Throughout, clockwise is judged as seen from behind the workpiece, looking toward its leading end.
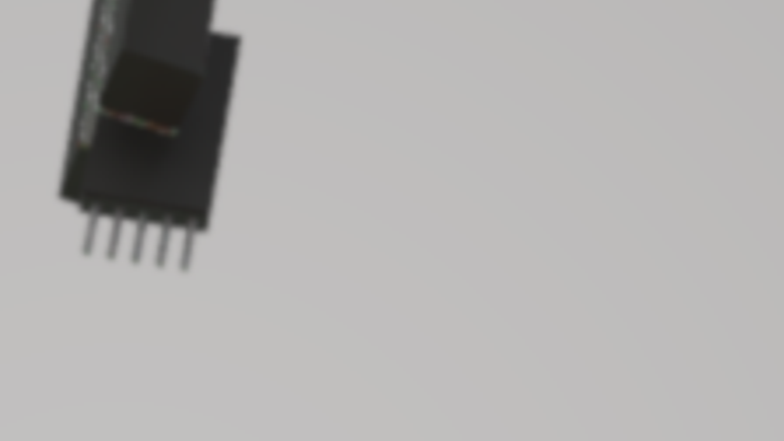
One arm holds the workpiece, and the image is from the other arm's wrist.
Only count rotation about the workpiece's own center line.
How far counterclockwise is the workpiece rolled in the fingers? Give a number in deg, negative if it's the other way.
-13.8
